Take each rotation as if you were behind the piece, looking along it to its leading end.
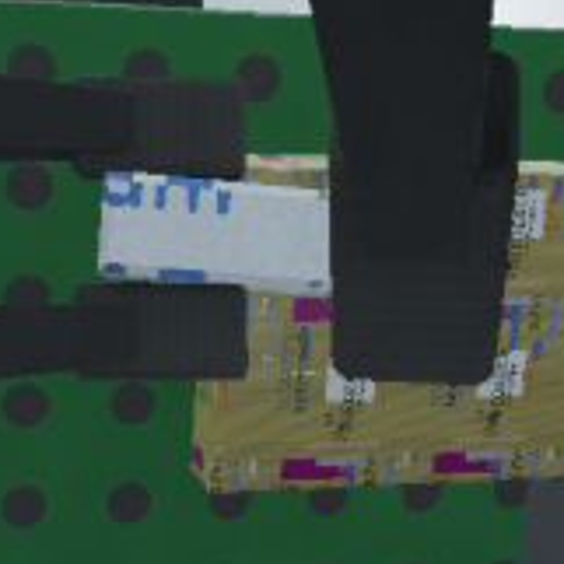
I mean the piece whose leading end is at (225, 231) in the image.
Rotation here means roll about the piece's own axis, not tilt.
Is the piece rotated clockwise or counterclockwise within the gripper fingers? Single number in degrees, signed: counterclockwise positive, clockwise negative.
5
